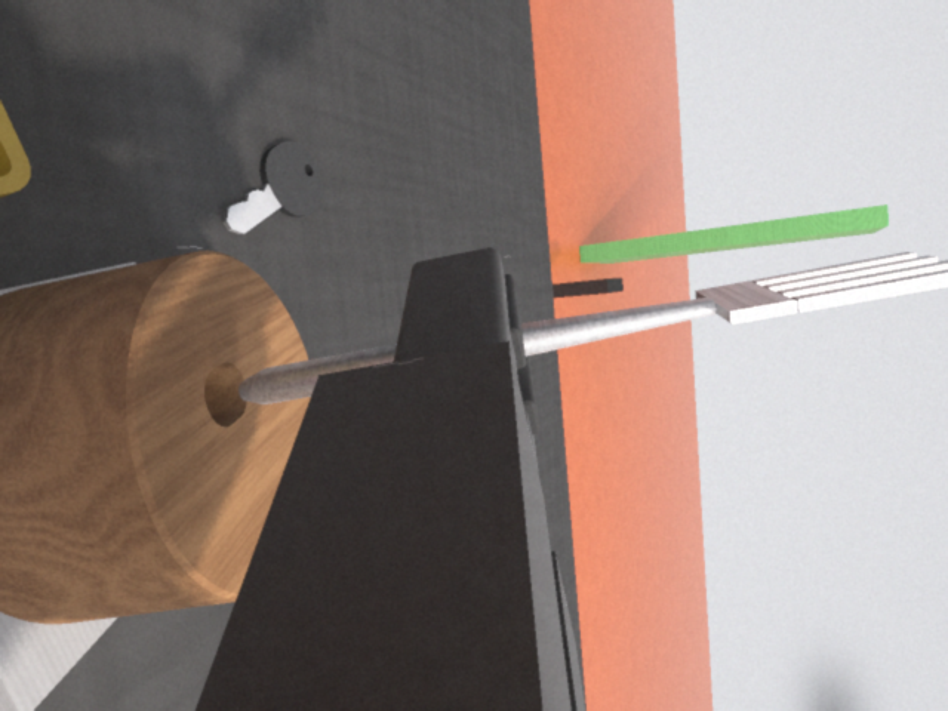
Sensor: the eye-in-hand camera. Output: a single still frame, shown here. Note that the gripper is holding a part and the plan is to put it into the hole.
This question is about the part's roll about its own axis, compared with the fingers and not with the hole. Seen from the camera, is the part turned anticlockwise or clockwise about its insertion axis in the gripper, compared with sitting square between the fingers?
Clockwise

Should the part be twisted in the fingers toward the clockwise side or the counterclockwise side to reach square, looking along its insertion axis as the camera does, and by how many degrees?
the counterclockwise side, 19 degrees
